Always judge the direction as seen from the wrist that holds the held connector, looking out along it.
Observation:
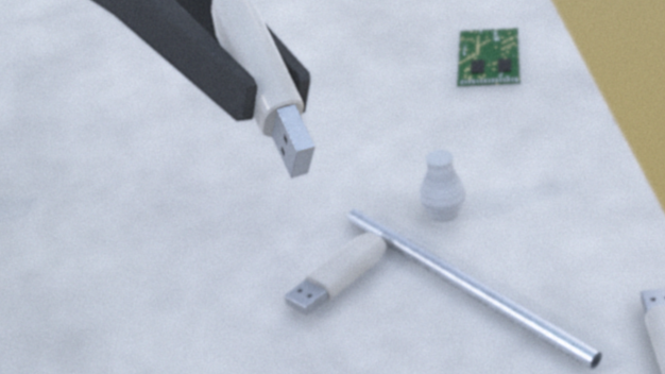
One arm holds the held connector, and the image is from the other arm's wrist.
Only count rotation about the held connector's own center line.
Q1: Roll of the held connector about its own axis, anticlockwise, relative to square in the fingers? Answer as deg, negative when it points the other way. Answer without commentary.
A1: -14
